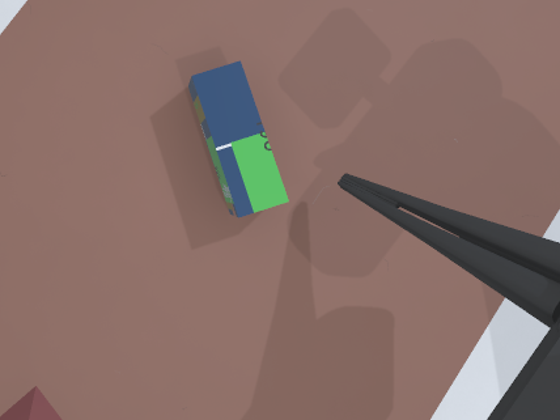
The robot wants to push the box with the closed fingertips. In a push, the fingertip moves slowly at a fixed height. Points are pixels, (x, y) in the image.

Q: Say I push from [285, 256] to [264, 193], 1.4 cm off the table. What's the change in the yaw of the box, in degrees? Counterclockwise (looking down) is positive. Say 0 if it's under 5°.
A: 0
